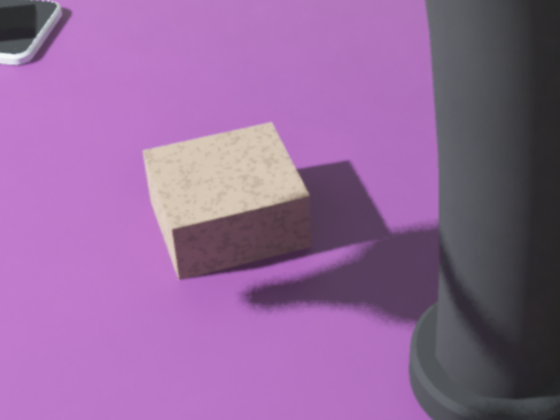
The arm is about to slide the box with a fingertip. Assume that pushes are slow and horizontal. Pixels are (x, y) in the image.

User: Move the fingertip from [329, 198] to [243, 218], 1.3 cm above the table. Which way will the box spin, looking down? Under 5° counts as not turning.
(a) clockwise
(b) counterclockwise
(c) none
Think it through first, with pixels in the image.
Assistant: In the image, it goes mostly left.
The center of mass is at [226, 198]. Projected to the push's height, it's at [227, 207].
The push's line passes below the center of mass.
Pushing left, below the center of mass, turns it clockwise.
Answer: a
